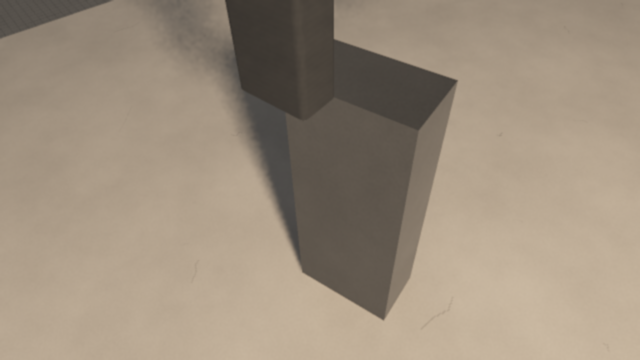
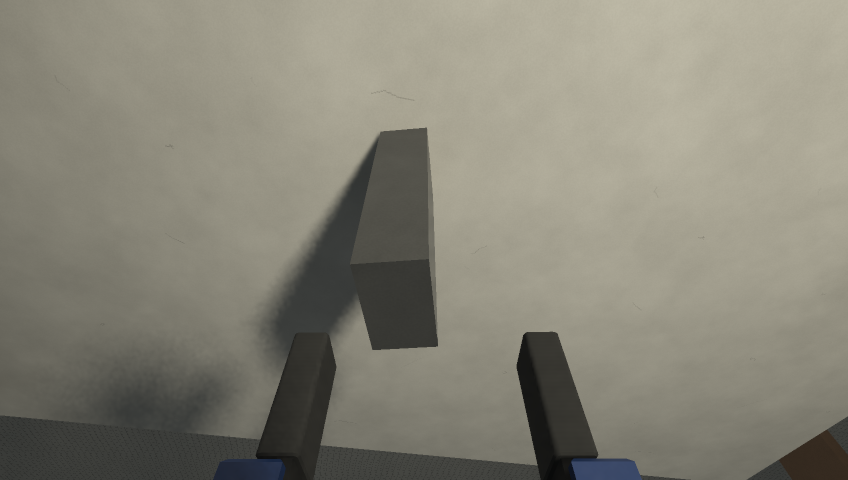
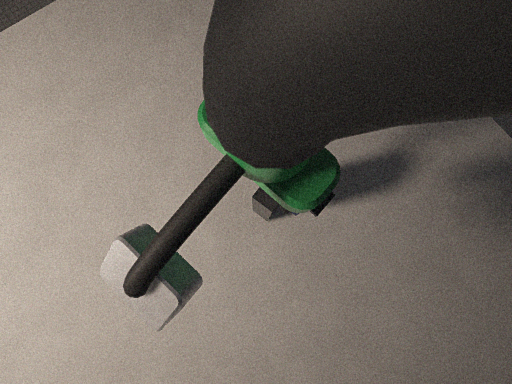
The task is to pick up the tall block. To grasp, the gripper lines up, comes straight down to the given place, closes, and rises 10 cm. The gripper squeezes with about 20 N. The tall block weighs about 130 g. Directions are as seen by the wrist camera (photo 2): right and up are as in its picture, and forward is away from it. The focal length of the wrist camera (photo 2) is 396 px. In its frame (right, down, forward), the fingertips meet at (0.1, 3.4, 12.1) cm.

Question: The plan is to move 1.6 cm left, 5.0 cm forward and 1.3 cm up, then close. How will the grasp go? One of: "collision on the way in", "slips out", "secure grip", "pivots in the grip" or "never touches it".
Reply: secure grip

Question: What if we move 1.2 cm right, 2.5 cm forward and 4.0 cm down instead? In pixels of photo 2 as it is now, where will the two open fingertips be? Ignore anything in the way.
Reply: (380, 439) and (534, 439)

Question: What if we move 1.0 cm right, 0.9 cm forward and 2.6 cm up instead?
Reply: (371, 263) and (544, 262)

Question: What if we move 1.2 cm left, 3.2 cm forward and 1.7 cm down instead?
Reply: (321, 372) and (469, 371)

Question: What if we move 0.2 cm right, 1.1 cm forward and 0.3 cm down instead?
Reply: (345, 351) and (515, 350)

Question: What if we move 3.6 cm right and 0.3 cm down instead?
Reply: (450, 360) and (637, 360)

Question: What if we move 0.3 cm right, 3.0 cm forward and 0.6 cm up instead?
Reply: (358, 313) and (508, 312)

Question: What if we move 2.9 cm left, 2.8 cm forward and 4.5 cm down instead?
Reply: (274, 447) and (425, 447)
